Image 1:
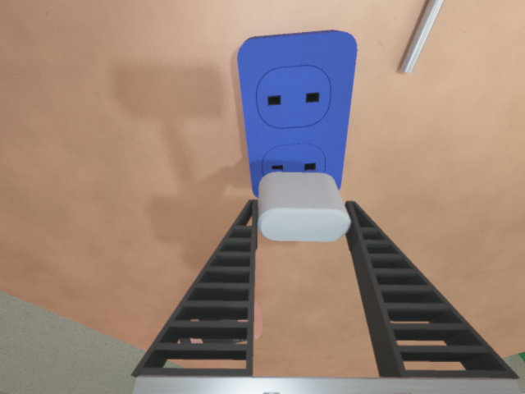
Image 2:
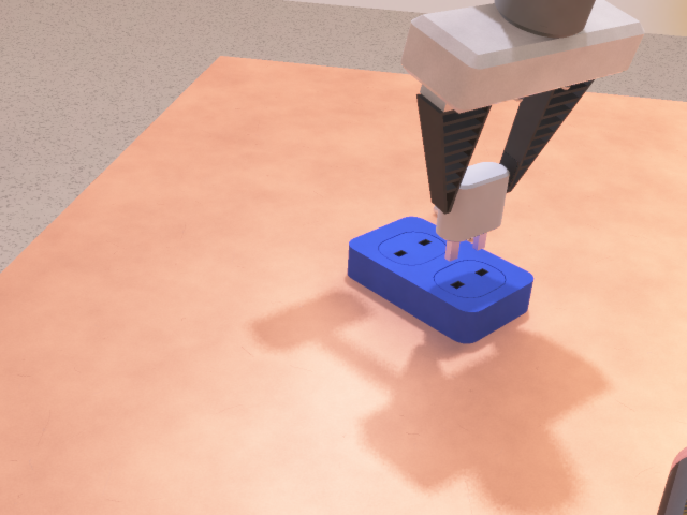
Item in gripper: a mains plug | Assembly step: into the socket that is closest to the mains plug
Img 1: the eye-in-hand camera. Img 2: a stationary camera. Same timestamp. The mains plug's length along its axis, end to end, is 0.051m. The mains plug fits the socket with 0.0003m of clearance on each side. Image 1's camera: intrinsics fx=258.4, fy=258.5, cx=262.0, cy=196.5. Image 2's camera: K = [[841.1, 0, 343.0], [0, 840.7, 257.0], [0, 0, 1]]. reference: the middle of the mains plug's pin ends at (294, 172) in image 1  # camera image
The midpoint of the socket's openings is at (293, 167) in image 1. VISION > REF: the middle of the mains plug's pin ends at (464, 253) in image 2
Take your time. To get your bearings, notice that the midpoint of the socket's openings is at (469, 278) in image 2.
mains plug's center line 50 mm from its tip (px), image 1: (303, 226)
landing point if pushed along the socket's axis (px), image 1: (292, 161)

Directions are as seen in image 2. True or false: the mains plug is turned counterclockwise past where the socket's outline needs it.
False

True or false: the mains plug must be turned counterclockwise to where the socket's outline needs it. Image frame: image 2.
True

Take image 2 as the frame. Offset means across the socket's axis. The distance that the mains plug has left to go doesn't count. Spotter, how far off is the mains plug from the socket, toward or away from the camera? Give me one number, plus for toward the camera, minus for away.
-2.1 mm

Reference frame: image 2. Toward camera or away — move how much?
2.1 mm toward the camera.
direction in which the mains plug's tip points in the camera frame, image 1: [0.01, -0.58, 0.81]
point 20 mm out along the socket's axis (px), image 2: (474, 248)
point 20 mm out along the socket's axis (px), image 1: (296, 183)

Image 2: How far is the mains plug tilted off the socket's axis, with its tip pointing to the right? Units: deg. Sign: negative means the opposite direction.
0
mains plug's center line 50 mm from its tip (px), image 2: (476, 174)
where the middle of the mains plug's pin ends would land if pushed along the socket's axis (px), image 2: (461, 275)
